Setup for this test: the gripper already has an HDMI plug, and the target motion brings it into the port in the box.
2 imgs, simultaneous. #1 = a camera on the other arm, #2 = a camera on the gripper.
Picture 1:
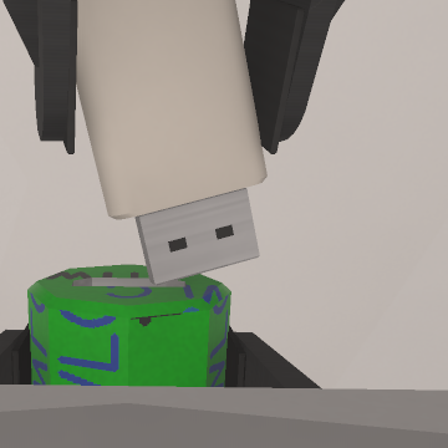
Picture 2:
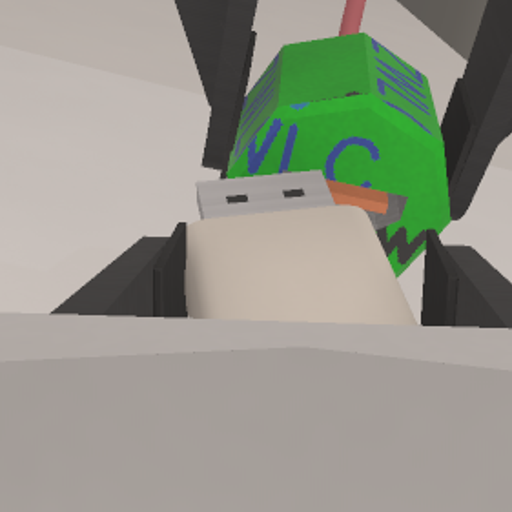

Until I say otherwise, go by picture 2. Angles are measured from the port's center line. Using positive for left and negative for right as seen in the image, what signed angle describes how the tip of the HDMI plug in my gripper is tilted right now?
13°
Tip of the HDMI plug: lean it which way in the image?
Right
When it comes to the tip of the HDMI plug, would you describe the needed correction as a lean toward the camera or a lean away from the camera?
Away
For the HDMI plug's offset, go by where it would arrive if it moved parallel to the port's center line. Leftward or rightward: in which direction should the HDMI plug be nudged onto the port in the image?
Rightward
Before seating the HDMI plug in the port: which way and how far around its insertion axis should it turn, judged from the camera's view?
clockwise 12°
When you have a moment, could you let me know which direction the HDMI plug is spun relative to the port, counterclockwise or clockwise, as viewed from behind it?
Counterclockwise
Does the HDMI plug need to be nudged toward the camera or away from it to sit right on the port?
Away from it
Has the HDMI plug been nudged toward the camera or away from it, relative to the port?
Toward it
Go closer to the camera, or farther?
Farther.
